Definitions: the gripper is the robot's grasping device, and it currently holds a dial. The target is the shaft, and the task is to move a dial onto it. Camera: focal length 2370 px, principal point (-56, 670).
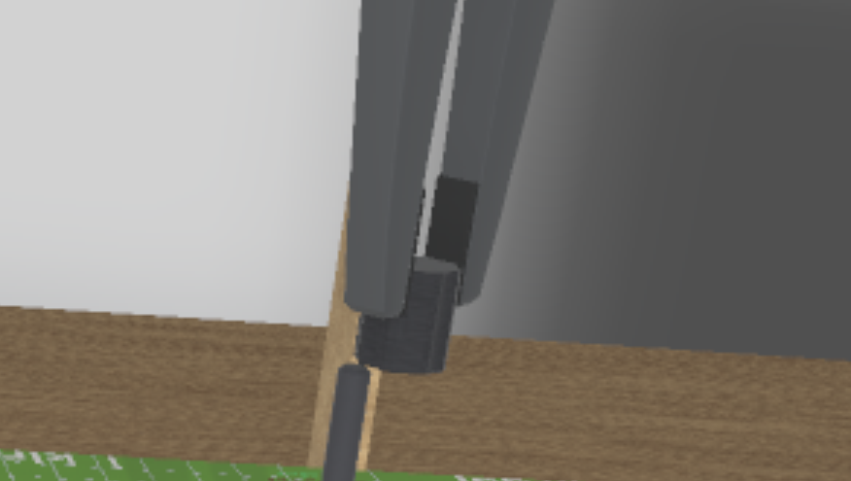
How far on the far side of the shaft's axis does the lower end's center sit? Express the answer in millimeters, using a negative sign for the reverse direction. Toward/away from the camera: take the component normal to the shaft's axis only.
+4.9
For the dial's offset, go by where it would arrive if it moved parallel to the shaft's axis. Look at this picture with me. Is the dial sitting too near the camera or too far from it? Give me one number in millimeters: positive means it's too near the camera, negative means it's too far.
-4.9 mm
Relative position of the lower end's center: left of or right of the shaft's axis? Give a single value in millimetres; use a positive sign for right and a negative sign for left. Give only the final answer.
+6.8
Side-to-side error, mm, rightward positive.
6.8 mm
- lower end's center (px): (398, 364)
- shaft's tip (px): (355, 366)
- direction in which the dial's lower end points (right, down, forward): [-0.09, 0.93, 0.35]
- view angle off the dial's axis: 78°
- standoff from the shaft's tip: 0.1 mm
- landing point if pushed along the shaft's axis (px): (398, 365)
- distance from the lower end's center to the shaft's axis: 8.3 mm
